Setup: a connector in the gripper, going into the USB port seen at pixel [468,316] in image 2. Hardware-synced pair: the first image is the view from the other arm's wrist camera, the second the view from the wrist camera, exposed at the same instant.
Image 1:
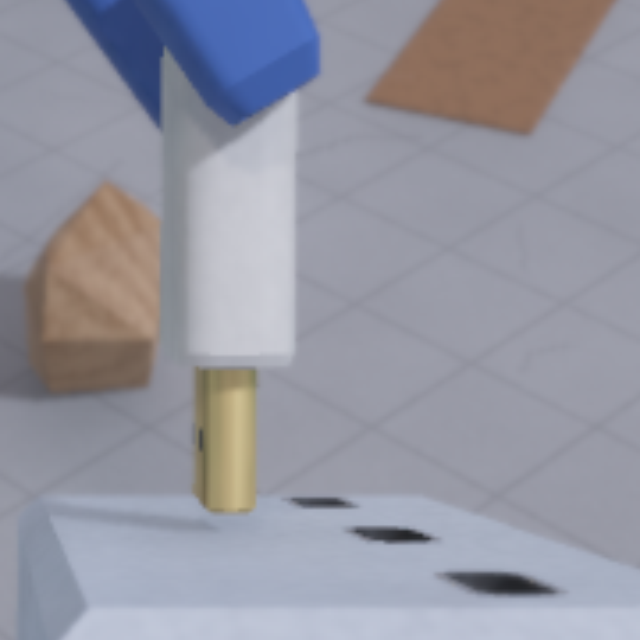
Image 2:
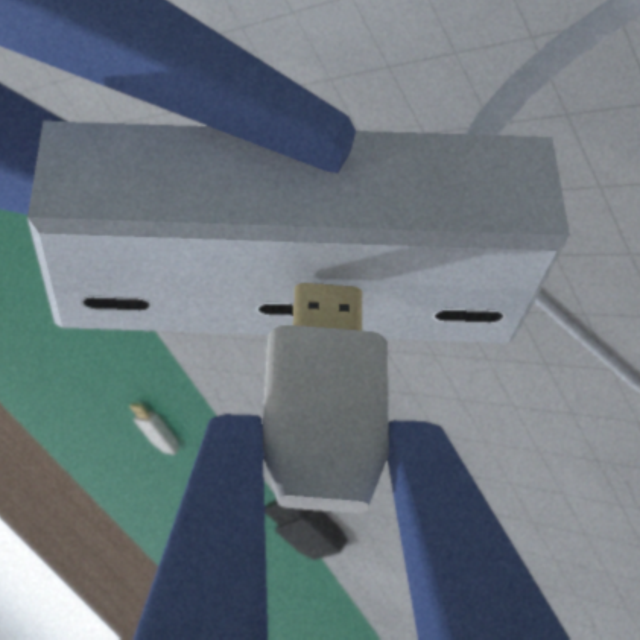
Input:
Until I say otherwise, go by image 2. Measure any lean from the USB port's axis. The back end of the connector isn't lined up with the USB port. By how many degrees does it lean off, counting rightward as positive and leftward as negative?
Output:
-2°

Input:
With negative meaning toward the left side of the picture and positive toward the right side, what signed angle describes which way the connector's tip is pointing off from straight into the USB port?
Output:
+2°

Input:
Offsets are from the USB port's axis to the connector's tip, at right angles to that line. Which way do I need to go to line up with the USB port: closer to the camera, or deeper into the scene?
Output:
Deeper into the scene.

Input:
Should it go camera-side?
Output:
No.

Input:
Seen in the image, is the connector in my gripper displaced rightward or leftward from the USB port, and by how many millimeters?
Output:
Leftward, 17 mm
